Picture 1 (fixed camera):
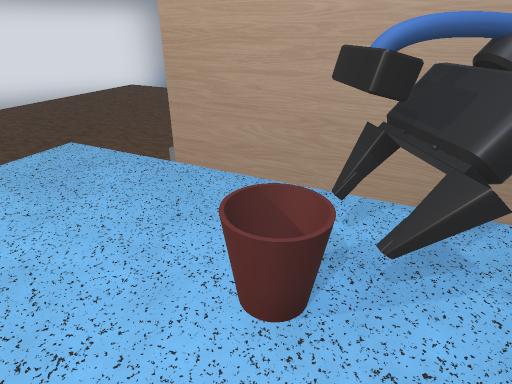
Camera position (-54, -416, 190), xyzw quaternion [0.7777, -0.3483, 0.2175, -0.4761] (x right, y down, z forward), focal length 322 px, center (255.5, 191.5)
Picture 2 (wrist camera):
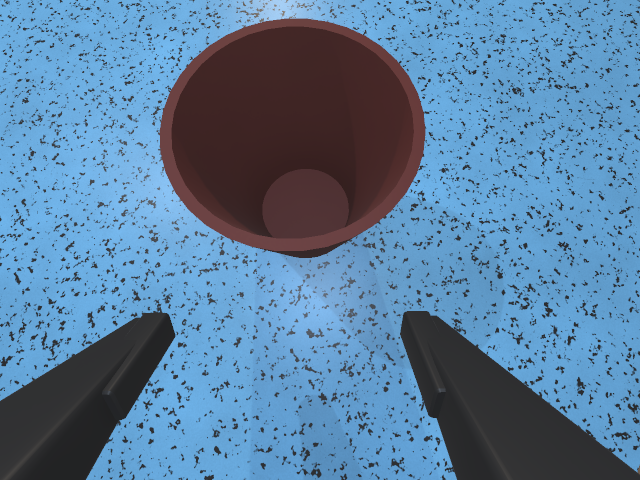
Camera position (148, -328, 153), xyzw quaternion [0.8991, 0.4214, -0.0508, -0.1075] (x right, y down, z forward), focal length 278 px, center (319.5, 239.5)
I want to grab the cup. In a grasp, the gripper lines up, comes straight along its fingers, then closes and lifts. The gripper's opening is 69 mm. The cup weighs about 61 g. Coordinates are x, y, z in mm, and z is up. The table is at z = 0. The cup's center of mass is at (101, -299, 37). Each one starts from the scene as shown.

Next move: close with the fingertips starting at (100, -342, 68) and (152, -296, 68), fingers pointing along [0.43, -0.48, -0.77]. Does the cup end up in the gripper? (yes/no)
no

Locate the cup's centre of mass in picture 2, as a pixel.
(301, 182)

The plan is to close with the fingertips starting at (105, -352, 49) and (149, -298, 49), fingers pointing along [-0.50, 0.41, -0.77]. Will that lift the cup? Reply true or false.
false
